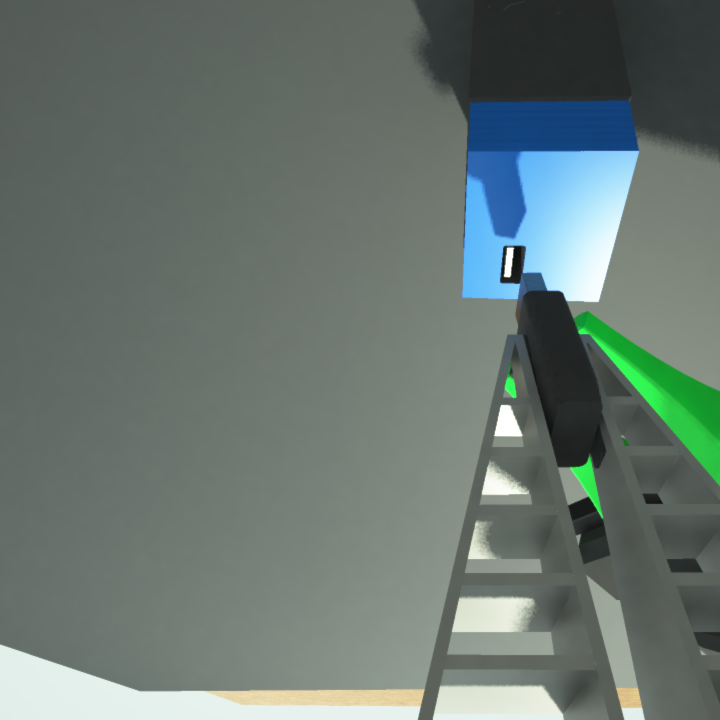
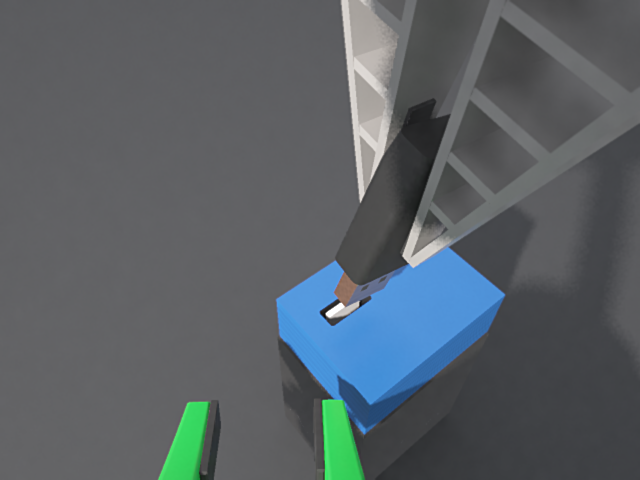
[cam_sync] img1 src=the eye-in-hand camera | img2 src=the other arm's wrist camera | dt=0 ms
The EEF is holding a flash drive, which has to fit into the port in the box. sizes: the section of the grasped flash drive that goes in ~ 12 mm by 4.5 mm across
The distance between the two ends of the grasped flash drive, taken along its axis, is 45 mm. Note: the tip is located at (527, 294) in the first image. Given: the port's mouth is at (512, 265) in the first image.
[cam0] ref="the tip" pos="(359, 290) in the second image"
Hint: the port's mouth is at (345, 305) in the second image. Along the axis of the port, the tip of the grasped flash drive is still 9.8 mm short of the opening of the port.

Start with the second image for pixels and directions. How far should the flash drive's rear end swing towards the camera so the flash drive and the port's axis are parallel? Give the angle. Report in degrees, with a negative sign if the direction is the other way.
4

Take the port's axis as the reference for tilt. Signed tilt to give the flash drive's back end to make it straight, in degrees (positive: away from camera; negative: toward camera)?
-4°

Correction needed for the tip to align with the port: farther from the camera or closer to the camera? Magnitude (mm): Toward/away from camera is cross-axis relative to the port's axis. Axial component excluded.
Farther, 2 mm
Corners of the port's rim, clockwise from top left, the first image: (503, 245), (526, 245), (521, 283), (499, 283)
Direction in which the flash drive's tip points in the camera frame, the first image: [0.01, -0.64, 0.77]
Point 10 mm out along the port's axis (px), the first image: (512, 295)
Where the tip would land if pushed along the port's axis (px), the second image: (356, 313)
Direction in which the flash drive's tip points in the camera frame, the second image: [-0.27, 0.63, 0.73]
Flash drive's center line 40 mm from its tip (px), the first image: (566, 414)
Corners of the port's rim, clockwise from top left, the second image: (318, 312), (358, 284), (373, 298), (332, 327)

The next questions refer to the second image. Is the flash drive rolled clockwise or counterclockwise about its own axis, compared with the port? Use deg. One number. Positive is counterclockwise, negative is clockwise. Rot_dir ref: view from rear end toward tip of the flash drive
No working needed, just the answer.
-3

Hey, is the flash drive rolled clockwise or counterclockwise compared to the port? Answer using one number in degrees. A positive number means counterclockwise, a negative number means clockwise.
-3
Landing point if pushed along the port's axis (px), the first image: (527, 264)
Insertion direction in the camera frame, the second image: [-0.01, 0.63, 0.78]
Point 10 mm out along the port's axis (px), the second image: (347, 281)
